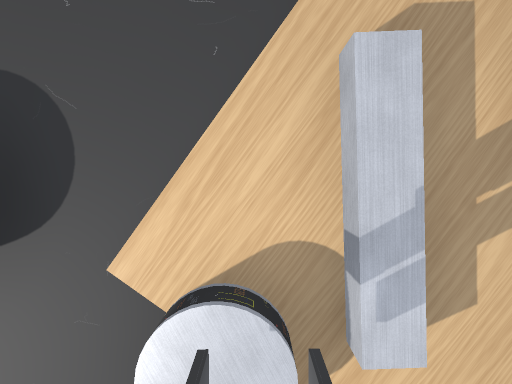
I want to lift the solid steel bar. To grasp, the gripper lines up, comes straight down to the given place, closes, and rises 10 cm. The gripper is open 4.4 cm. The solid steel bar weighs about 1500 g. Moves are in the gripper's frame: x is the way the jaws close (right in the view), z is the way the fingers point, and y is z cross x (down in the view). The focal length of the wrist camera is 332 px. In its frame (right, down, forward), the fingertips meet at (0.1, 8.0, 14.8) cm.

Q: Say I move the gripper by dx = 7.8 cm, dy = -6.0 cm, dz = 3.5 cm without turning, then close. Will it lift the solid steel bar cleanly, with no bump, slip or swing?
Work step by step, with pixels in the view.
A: Open fingertips: (360, 224) and (442, 224)
Their height above the table: 2.4 cm
Way in: a finger hits the solid steel bar at (363, 246).
Answer: No
